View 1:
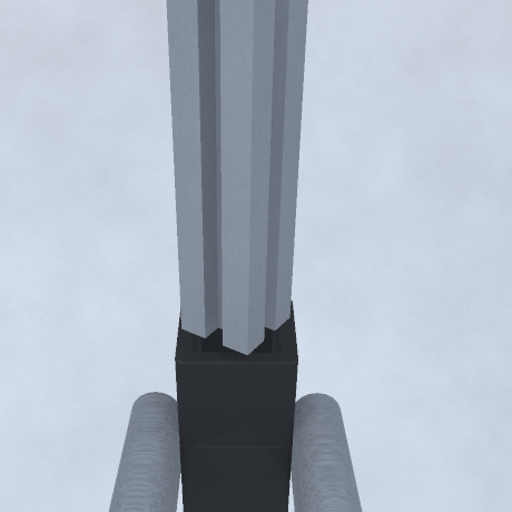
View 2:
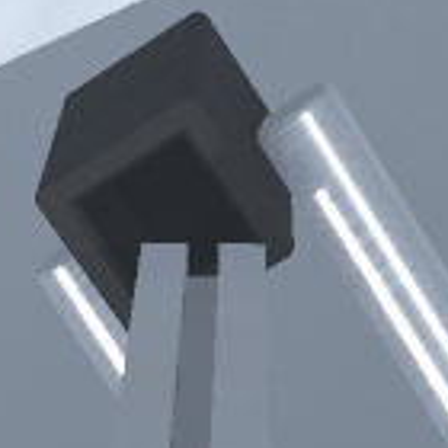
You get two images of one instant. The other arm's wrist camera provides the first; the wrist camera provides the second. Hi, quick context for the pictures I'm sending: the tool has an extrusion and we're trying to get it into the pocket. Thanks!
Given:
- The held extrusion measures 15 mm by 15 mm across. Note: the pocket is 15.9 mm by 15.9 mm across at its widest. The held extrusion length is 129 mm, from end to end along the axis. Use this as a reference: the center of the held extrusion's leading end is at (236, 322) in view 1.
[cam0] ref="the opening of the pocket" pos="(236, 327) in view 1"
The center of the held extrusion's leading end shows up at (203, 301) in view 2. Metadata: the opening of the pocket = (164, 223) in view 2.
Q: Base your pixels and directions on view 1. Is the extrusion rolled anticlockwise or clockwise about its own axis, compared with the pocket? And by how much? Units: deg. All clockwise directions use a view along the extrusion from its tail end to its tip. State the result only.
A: 34° clockwise
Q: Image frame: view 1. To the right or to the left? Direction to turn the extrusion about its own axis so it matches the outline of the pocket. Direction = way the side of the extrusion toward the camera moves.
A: Right
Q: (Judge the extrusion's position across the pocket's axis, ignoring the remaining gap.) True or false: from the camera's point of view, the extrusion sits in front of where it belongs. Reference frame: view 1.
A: True
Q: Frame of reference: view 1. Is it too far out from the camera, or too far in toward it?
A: Too far in toward the camera, 9 mm.
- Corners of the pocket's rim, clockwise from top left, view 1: (200, 305), (273, 306), (276, 350), (196, 349)
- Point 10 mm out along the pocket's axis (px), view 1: (237, 285)
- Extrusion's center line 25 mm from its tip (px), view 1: (237, 202)
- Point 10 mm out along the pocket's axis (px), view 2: (161, 248)
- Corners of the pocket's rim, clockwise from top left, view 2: (76, 205), (183, 136), (253, 241), (147, 307)
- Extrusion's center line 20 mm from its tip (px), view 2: (199, 360)
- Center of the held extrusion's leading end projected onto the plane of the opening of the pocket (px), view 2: (204, 282)
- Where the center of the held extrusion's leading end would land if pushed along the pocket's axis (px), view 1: (236, 353)
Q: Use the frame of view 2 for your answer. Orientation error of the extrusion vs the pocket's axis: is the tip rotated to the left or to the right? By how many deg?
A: 0°
